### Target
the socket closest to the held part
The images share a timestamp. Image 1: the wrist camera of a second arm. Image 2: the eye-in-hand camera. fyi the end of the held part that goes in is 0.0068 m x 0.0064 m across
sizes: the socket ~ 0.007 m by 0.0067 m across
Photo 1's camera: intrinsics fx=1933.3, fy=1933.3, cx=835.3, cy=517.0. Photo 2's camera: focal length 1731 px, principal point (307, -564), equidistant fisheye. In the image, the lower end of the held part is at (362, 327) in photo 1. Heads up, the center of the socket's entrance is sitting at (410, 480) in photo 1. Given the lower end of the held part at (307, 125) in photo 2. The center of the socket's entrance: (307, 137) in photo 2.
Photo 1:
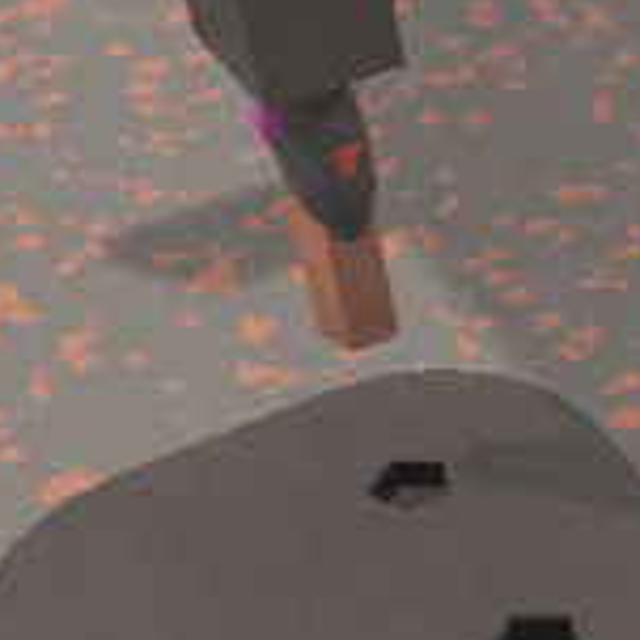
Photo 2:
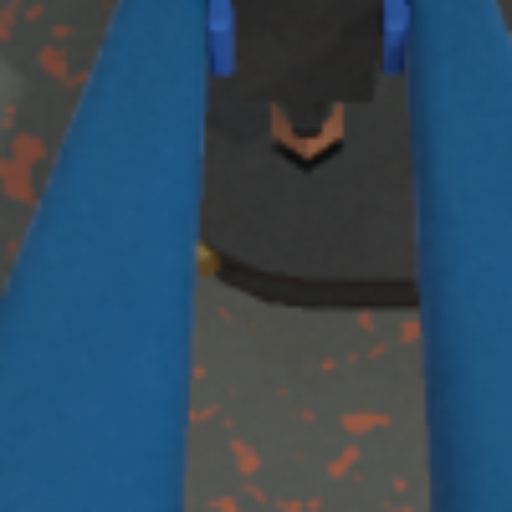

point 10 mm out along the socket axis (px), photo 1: (390, 390)
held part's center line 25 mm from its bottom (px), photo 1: (299, 55)
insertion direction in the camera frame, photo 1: [0.02, 0.73, 0.68]
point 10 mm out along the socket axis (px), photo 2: (307, 105)
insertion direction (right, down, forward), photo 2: [0.00, 0.67, 0.74]
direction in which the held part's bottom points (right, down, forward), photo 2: [0.00, 0.67, 0.74]
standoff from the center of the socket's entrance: 14.3 mm
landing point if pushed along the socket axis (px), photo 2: (307, 169)
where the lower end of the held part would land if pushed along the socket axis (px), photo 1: (392, 458)

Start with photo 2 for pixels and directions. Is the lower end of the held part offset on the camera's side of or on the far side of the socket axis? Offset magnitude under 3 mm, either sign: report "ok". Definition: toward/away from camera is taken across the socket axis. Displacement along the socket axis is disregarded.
camera's side

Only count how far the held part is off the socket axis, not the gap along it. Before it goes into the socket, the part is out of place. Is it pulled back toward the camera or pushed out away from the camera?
Pulled back

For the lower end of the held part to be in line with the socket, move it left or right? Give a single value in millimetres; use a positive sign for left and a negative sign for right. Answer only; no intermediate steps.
0.0

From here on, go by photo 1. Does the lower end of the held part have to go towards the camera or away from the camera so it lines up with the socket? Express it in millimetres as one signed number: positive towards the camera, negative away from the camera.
3.5

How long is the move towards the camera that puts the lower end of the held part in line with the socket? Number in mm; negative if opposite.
3.5
